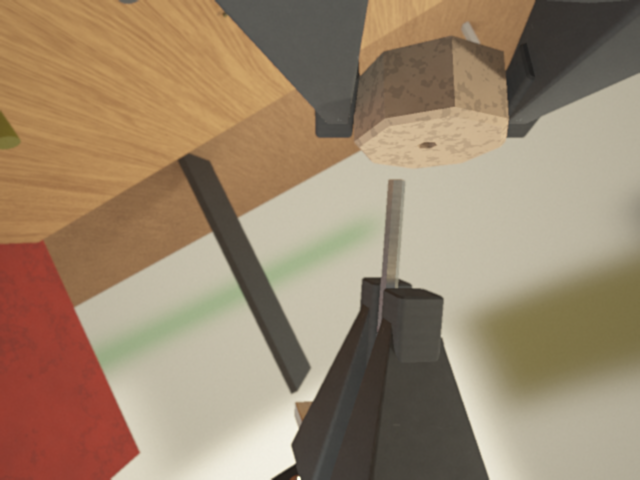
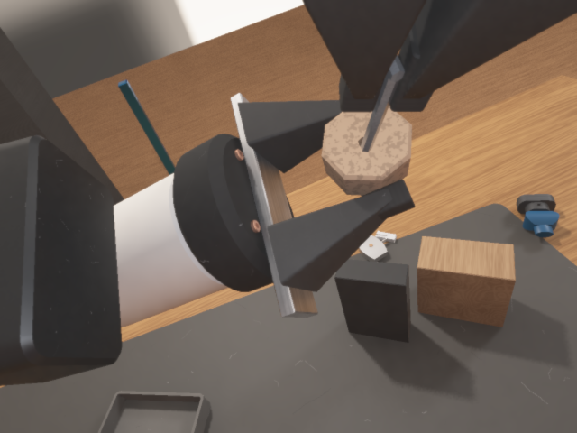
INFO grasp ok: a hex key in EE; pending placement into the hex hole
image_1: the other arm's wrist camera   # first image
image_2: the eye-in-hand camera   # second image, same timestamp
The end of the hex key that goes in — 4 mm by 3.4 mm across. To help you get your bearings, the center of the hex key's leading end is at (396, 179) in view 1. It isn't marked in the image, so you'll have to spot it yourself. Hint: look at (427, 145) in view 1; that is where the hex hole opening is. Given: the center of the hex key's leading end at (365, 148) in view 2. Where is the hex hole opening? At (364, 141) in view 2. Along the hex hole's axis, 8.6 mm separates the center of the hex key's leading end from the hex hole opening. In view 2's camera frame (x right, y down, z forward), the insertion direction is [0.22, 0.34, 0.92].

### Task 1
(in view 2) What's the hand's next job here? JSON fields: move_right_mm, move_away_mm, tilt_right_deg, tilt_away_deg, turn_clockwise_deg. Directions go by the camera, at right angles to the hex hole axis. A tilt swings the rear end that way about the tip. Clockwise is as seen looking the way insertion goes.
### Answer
{"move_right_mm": -0.6, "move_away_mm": 7.7, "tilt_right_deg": -12, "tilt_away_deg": 0, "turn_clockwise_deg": 1}
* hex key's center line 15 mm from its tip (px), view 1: (392, 246)
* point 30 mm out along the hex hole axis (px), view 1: (431, 275)
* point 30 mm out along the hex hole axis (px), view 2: (361, 89)
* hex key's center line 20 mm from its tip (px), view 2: (379, 112)
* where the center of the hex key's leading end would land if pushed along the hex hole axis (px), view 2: (366, 159)
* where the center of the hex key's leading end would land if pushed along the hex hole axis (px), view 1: (395, 142)
